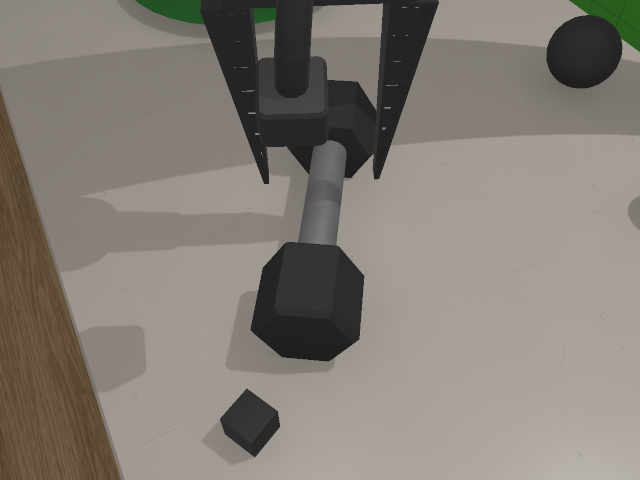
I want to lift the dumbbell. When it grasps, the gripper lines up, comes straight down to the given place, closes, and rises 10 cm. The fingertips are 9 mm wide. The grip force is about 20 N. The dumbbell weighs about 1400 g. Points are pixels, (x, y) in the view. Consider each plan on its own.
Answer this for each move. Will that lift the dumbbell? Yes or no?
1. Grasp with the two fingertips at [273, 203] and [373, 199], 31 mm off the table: No
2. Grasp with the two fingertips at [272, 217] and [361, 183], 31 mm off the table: No
